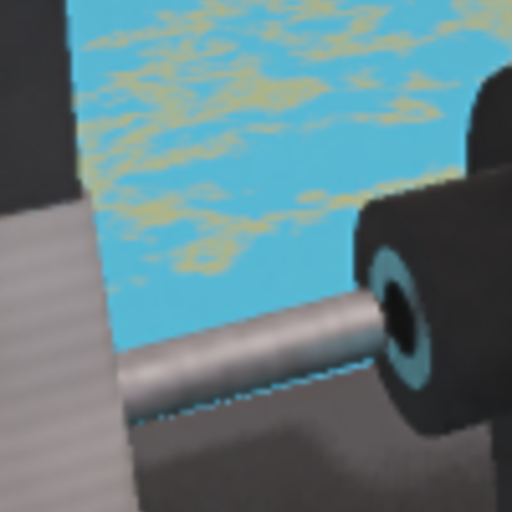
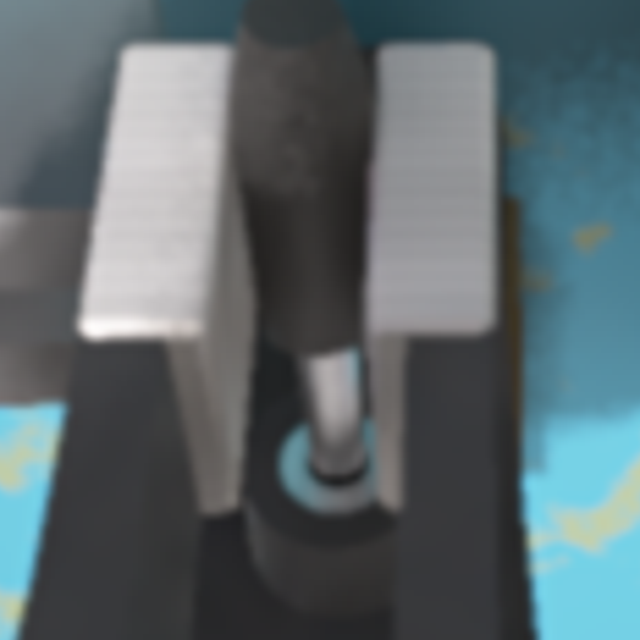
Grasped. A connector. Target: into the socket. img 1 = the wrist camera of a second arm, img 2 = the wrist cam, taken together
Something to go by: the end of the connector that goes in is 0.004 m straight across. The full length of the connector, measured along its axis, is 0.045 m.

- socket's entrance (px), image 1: [400, 318]
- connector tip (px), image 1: [381, 320]
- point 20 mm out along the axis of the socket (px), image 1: [52, 411]
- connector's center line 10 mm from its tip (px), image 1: [211, 365]
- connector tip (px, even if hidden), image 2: [338, 455]
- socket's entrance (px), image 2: [338, 462]
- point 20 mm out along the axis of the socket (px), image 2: [320, 294]
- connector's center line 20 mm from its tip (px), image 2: [320, 285]
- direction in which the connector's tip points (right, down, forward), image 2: [-0.02, 0.67, 0.74]
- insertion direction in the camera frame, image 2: [-0.02, 0.67, 0.74]
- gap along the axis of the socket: 1.2 mm
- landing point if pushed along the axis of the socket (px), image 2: [339, 464]
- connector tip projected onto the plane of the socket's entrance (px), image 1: [400, 315]
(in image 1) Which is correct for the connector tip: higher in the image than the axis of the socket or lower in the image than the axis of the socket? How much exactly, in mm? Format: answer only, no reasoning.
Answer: 0.2 mm higher
